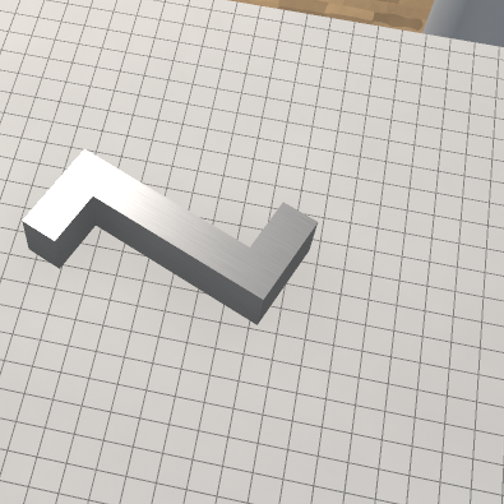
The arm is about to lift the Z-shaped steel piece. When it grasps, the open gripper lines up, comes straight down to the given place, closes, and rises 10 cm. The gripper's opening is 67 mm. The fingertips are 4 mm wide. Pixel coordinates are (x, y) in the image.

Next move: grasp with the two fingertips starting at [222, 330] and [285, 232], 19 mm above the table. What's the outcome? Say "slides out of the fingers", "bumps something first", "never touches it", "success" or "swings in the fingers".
bumps something first
